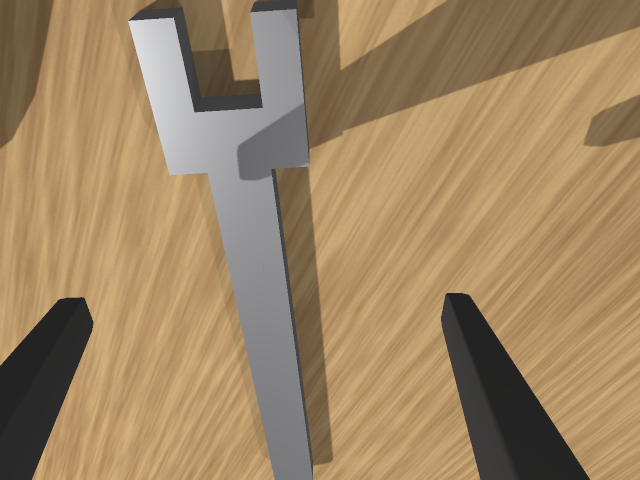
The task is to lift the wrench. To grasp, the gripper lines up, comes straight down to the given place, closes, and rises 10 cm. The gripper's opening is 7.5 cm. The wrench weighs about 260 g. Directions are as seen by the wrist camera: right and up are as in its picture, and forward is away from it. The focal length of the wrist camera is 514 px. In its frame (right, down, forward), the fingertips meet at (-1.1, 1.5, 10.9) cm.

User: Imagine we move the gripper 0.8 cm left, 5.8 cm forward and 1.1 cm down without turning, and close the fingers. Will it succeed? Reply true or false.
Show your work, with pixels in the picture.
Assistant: Open fingertips: (145, 320) and (376, 317)
Their height above the table: 0.5 cm
Way in: clear.
The fingers overlap it by 0.5 cm from their tips.
Width at the pads: 1.5 cm
Once gripped, the pads press on it head-on.
Weight: about 260 g
Center of mass: (265, 303), 0.7 cm horizontally from the middle of where it's gripped
The pads can hold that.
Answer: true

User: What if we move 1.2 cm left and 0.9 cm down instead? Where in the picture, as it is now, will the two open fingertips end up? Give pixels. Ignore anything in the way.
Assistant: (33, 354) and (387, 349)

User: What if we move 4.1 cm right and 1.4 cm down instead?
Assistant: (281, 379) and (633, 374)

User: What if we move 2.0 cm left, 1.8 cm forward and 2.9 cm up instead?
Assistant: (42, 184) and (346, 182)
